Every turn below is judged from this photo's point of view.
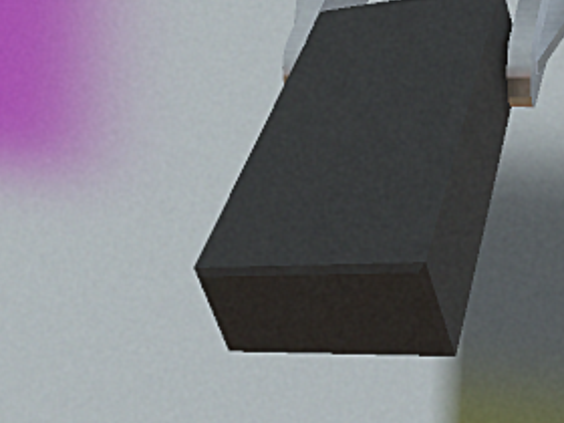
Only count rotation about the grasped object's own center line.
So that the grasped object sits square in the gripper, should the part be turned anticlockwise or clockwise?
clockwise
